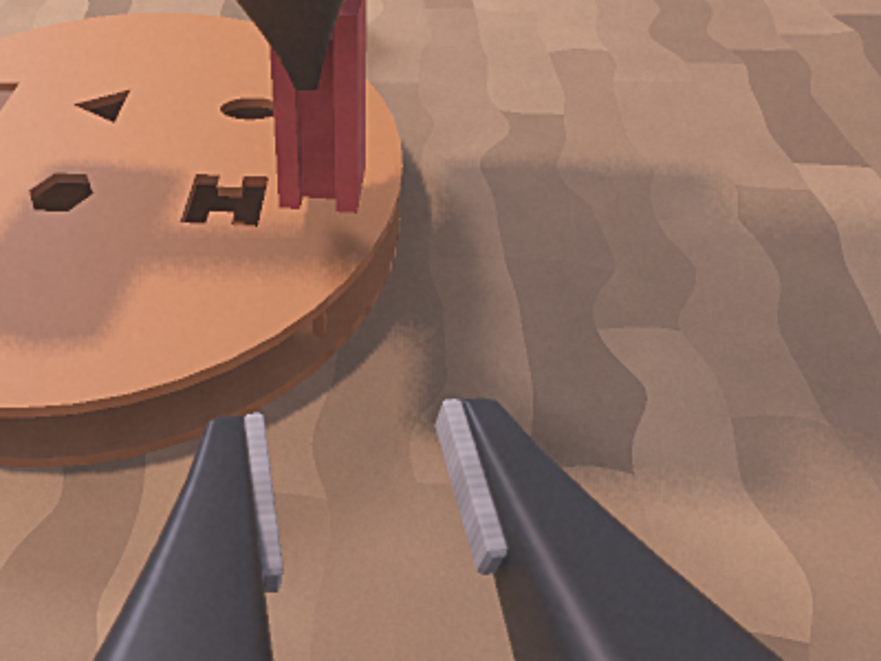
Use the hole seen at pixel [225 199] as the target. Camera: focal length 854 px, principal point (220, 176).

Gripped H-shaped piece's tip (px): (323, 188)
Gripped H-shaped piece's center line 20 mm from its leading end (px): (321, 121)
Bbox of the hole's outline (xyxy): [180, 174, 268, 226]
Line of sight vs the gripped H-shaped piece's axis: 56°
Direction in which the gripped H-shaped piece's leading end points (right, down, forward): [0.08, 0.84, 0.54]
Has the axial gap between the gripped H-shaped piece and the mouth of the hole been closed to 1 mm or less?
No
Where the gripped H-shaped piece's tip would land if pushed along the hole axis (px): (324, 222)
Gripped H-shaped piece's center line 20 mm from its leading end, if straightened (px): (321, 125)
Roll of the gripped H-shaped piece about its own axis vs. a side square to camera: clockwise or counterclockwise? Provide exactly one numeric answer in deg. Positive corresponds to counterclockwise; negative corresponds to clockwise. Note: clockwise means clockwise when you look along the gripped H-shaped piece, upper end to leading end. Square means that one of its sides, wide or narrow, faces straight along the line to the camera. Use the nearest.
-9
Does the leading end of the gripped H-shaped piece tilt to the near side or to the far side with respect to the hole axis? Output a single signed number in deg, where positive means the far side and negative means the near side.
-5
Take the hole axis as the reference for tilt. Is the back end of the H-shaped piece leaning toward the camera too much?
No
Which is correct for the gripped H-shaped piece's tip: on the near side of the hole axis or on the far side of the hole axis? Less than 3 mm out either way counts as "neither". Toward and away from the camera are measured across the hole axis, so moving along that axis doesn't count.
Near side
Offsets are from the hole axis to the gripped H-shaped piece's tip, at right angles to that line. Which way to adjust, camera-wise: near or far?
Far.
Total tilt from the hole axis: 5°
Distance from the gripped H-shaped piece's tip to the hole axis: 30 mm
